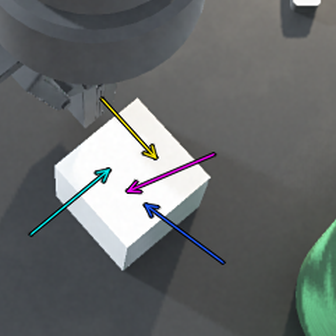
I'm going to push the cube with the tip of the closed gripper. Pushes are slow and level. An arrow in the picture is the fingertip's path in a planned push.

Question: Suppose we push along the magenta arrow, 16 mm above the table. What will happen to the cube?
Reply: It slides along with almost no turn.
